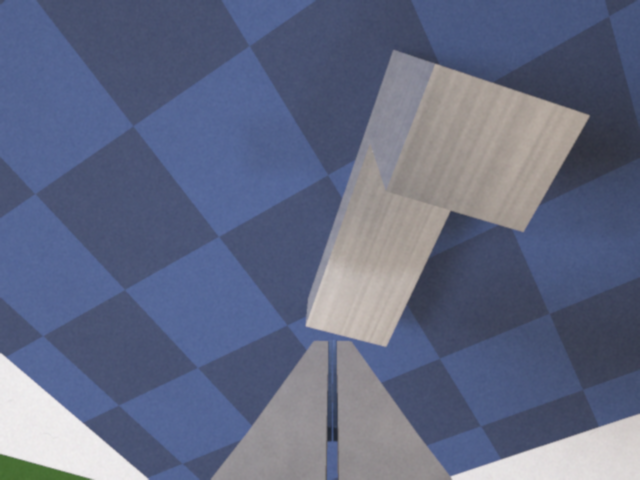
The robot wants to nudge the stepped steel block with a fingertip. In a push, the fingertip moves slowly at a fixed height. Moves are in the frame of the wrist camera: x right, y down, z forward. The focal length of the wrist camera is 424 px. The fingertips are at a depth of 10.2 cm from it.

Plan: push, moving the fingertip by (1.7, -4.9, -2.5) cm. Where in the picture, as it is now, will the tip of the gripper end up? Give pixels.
(428, 108)

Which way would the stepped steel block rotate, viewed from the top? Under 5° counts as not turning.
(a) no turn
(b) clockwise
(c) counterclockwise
b
